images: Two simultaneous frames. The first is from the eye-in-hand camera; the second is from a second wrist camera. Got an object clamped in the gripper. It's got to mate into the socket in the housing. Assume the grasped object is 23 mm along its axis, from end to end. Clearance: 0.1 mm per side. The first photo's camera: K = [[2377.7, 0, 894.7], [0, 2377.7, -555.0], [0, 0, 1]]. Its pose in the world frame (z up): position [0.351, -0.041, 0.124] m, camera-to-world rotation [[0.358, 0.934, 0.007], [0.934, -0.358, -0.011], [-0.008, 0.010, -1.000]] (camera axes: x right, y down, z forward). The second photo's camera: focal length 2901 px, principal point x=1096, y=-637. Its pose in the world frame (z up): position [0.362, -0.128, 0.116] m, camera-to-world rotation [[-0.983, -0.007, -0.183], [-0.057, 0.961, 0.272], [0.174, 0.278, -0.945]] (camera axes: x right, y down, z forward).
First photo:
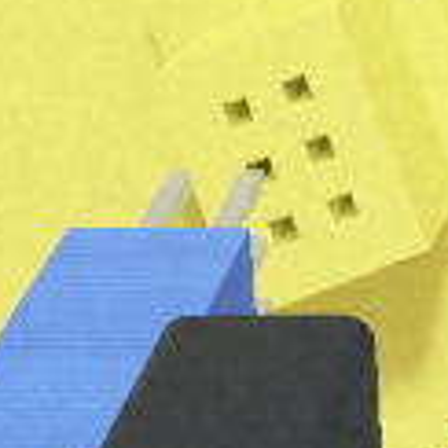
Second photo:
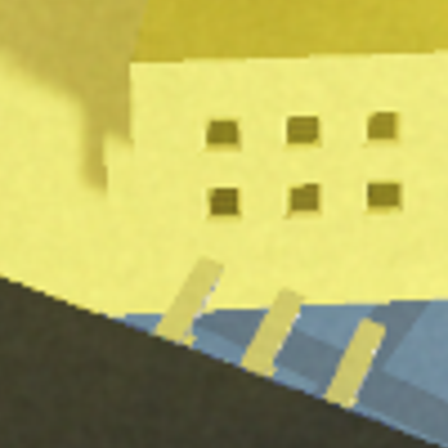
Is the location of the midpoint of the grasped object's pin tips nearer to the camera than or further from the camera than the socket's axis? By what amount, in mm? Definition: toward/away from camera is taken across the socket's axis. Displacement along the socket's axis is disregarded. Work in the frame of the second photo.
0.0 mm
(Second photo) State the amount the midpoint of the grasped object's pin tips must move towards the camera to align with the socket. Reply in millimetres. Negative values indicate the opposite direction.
0.0
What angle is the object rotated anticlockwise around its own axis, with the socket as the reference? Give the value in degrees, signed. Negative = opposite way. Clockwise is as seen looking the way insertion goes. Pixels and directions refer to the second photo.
-20.5
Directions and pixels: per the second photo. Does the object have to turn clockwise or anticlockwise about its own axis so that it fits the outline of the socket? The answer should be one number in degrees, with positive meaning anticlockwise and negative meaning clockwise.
20.5
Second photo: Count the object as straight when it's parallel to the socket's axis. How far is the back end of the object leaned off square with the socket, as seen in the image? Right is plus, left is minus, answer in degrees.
-11.0°
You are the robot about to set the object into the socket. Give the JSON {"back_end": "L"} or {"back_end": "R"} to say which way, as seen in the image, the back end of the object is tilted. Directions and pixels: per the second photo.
{"back_end": "L"}
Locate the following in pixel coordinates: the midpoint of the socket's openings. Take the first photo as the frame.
x=289, y=162
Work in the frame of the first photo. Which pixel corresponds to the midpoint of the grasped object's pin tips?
x=221, y=244
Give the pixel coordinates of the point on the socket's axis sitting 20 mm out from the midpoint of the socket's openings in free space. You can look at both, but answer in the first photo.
x=123, y=359
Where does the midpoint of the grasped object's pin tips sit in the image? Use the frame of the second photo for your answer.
x=274, y=337
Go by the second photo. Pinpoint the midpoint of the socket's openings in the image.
x=301, y=166
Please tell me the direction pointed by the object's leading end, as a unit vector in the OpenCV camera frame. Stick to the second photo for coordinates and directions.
[0.01, -0.21, 0.98]
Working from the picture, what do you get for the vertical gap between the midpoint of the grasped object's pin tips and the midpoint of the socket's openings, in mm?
9.4 mm
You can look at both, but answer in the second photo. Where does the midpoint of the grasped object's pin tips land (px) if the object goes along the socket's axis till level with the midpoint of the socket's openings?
x=301, y=166
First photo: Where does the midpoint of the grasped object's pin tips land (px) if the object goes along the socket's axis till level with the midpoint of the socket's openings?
x=289, y=162
